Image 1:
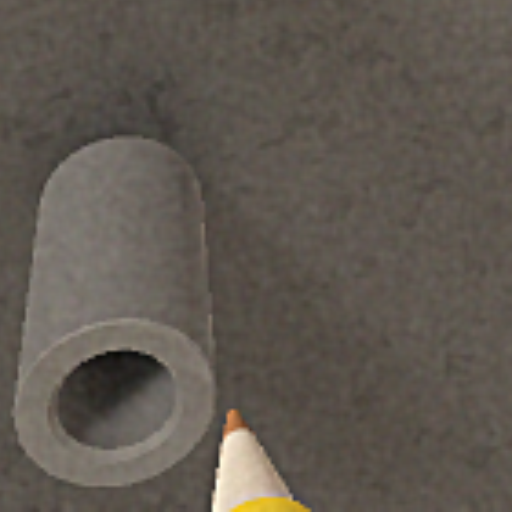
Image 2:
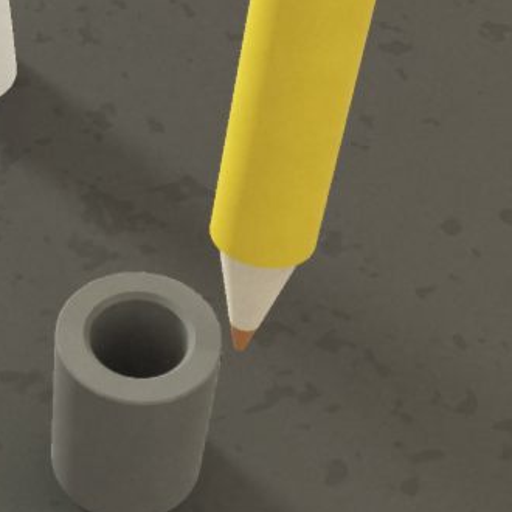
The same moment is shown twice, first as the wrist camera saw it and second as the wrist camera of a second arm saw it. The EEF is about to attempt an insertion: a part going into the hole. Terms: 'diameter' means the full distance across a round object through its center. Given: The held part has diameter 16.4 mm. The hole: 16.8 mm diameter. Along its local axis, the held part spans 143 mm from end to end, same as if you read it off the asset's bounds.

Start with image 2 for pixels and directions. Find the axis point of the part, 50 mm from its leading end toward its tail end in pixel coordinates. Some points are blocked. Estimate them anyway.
(294, 86)

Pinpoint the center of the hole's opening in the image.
(139, 334)

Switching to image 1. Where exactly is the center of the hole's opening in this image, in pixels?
(116, 406)

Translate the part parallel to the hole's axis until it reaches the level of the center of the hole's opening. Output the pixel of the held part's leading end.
(232, 412)

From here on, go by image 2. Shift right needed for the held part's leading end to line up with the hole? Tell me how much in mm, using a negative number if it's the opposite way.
-16.7

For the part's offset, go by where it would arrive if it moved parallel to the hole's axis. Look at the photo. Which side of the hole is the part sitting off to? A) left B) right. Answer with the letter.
B

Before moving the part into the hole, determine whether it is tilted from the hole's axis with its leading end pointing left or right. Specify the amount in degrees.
left, 1°

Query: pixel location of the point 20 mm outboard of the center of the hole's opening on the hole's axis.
(148, 255)

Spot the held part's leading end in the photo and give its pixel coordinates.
(239, 347)

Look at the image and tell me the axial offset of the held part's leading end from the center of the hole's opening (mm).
0.3 mm

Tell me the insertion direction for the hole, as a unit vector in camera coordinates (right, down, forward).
[-0.01, 0.61, 0.79]

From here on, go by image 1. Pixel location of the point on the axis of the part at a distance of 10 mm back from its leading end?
(243, 472)

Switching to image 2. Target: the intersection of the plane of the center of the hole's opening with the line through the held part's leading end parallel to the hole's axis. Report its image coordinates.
(238, 348)

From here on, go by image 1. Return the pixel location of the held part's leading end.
(233, 414)

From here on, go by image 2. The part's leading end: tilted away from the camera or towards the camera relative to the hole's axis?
towards

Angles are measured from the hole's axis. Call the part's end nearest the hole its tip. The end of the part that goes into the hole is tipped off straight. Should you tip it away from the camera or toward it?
away
